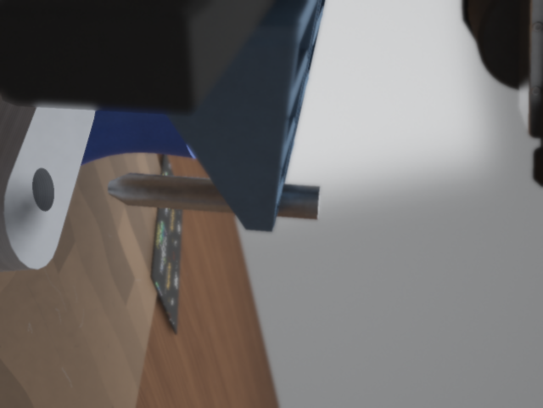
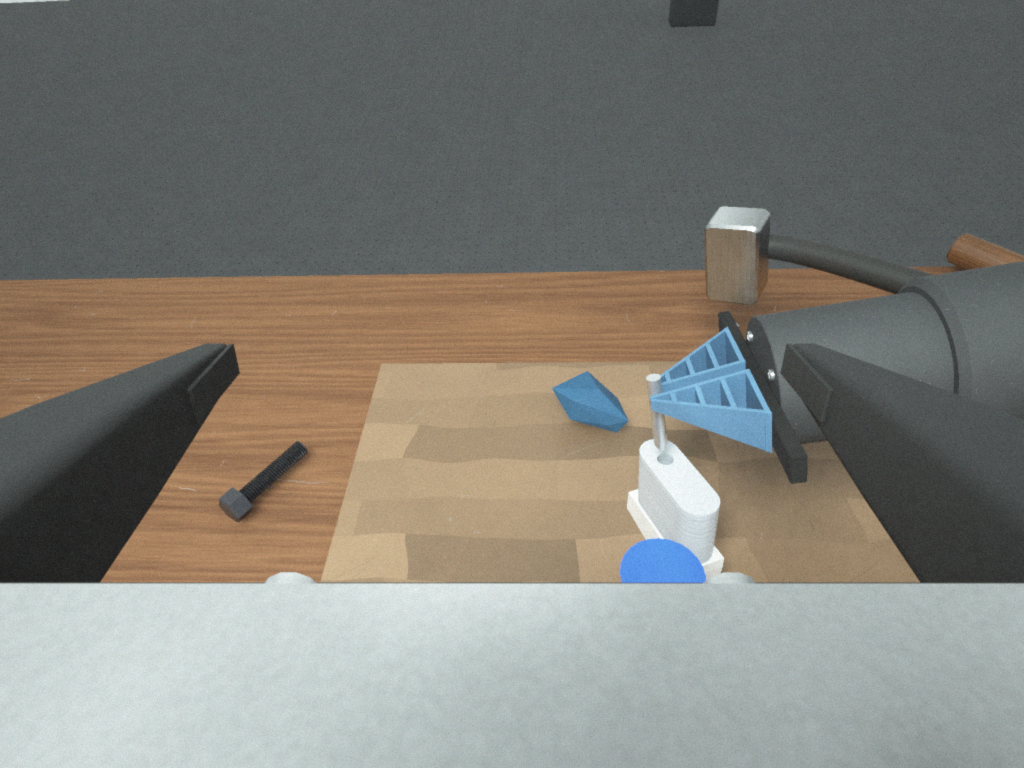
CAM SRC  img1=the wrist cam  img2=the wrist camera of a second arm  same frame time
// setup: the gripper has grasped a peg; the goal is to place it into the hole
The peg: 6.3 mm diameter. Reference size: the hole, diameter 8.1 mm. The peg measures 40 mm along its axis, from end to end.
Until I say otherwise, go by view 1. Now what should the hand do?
Tilt the peg's tail end 9° up in the image, pivoting on its tip. Shift the peg 0.7 mm up in the image and 5.2 mm closer to the camera. Then push it straight in.
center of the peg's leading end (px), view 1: [110, 187]
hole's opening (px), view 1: [43, 189]
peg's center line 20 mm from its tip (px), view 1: [212, 195]
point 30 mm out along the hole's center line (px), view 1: [203, 175]
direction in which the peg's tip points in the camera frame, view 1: [-0.99, -0.07, 0.13]
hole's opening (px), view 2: [665, 459]
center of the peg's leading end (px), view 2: [661, 449]
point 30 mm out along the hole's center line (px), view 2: [668, 411]
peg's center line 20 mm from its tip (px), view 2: [657, 414]
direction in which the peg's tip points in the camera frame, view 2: [0.20, 0.85, 0.49]
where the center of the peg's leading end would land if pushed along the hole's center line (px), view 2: [660, 465]
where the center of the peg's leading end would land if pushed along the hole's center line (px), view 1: [57, 192]
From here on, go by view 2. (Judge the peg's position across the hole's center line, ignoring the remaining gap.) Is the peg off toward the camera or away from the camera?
toward the camera
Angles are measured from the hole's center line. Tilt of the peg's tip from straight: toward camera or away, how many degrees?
Toward, 4°
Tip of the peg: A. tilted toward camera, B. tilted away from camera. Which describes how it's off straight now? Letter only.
A
